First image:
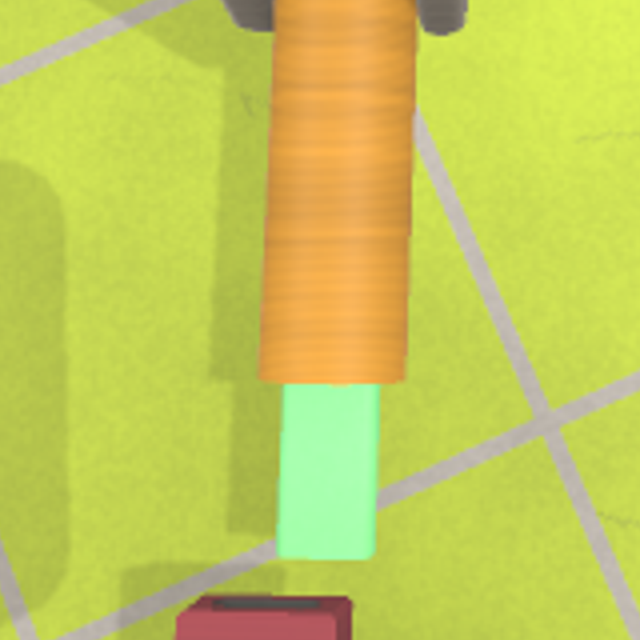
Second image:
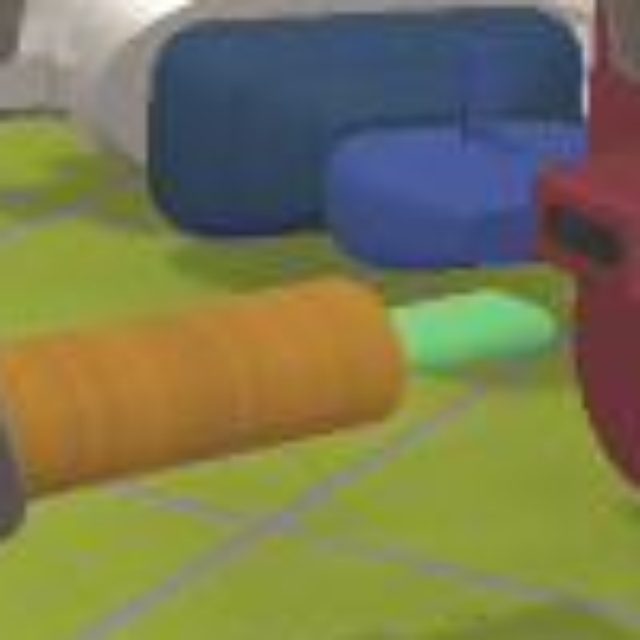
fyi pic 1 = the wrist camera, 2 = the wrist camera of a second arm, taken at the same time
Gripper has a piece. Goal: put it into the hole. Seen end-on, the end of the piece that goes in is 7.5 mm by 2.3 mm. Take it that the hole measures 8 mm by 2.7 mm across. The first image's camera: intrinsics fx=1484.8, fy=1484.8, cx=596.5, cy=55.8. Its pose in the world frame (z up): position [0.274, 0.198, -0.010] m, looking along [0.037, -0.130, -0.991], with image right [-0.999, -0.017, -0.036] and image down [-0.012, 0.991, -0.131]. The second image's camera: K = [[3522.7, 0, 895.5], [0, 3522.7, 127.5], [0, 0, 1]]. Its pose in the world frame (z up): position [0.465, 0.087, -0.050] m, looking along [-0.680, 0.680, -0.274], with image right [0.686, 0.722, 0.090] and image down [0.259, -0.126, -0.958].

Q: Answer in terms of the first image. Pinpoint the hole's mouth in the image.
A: (267, 603)
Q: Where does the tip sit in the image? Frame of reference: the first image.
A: (325, 556)
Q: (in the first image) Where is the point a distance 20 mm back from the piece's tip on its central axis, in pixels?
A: (335, 287)
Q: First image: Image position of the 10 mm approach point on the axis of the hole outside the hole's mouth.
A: (273, 459)
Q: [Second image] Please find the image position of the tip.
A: (520, 316)
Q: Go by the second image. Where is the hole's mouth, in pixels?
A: (580, 235)
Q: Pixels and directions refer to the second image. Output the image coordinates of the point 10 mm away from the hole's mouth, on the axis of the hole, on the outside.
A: (453, 259)
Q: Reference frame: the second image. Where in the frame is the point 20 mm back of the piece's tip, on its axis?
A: (255, 370)
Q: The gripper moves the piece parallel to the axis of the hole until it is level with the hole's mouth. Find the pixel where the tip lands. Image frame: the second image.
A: (547, 311)
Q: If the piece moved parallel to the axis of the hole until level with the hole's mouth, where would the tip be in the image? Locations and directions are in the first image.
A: (324, 585)
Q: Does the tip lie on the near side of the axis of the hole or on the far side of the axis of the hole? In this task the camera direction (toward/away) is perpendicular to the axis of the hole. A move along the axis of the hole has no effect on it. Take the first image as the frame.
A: Far side
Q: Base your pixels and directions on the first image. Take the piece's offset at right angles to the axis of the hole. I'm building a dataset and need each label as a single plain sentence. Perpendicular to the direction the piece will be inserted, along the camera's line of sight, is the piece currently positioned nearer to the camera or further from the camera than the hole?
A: It is positioned further from the camera.
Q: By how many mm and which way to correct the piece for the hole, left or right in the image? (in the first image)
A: 4.0 mm left
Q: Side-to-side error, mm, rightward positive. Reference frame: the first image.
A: 4.0 mm
